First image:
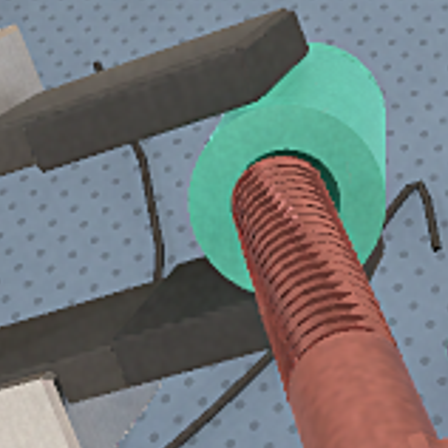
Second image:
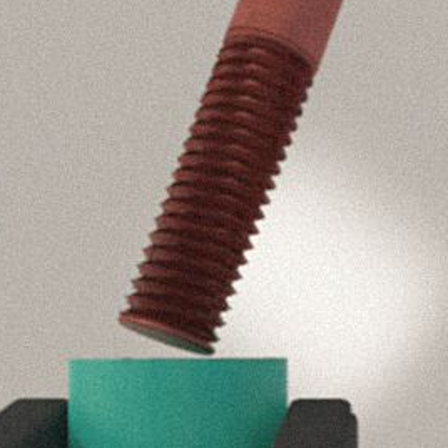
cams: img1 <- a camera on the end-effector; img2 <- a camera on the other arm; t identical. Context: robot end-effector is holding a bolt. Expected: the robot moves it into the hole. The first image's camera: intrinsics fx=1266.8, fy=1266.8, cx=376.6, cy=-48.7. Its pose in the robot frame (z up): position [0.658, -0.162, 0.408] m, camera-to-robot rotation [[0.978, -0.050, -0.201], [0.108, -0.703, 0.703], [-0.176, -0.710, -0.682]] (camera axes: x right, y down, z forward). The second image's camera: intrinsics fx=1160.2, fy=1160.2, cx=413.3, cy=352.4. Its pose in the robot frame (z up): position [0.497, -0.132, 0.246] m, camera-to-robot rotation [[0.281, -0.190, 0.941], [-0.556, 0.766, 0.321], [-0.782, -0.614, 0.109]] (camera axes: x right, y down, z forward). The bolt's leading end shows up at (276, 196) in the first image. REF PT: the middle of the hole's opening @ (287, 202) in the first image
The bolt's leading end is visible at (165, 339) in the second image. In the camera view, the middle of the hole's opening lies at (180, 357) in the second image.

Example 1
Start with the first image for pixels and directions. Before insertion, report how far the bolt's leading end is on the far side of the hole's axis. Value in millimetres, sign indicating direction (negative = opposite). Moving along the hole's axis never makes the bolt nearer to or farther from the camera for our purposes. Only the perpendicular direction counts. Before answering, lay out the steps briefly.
The first image: tip at (276, 196), hole at (287, 202)
The second image: tip at (165, 339), hole at (180, 357)
Let g be the gap along the axis, d the offset away from the first image's camera, and s the offset to the right in the first image
s ≈ -1.4 mm
In the first image it looks -0.3 mm out along the axis: 0.29 g + 0.96 d + 0.01 s = -0.3
In the second image it looks 2.1 mm out along the axis: 1.0 g = 2.1
Solving: g = 2.1 mm, d = -0.9 mm
So: -0.9

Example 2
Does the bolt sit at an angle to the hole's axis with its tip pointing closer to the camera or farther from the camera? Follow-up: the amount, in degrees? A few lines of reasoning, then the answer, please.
Tip at (276, 196)
30 mm back along its center line: (332, 345)
If it were straight, that would be at (251, 282)
The difference has a component of 46.2 px farther from the camera
At about 9.74 px/mm, that's 46.2 / 9.74 = 4.7 mm
Its rear end leans asin(4.7 / 30) = 9° that way, so its tip points closer to the camera
So: closer, 9°

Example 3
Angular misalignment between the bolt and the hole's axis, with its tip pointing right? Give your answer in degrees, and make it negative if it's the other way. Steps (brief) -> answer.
Tip at (276, 196)
30 mm back along its center line: (332, 345)
If it were straight, that would be at (251, 282)
The difference has a component of 96.6 px right
At about 10.03 px/mm, that's 96.6 / 10.03 = 9.6 mm
Its rear end leans asin(9.6 / 30) = 19° that way, so its tip points left
So: -19
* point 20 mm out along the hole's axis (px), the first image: (272, 254)
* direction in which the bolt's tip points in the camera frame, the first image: [-0.26, -0.32, 0.91]
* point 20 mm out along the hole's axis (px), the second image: (179, 181)
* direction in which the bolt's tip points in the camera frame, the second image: [-0.31, 0.94, -0.16]
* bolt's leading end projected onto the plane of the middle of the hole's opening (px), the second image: (165, 357)
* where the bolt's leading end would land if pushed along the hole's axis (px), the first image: (278, 192)

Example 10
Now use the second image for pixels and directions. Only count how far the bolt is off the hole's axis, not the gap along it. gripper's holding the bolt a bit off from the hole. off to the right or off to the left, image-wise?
to the left
